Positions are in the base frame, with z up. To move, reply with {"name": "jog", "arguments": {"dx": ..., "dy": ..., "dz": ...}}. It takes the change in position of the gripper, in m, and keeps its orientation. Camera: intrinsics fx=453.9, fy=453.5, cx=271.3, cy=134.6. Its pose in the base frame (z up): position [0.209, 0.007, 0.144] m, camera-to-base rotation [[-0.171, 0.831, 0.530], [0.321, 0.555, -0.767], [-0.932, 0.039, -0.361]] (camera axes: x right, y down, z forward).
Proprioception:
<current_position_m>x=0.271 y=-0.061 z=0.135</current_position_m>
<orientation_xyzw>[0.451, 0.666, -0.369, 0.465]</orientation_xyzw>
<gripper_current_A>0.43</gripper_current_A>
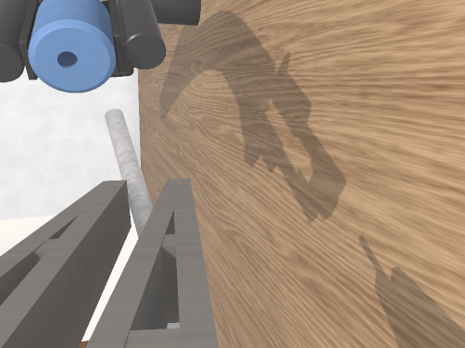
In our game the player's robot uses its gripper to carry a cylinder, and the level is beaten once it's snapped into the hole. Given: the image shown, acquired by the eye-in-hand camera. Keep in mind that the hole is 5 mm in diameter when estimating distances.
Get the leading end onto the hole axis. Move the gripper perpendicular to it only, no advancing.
{"name": "jog", "arguments": {"dx": 0.000, "dy": 0.000, "dz": 0.010}}
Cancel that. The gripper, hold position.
{"name": "jog", "arguments": {"dx": 0.000, "dy": 0.000, "dz": 0.000}}
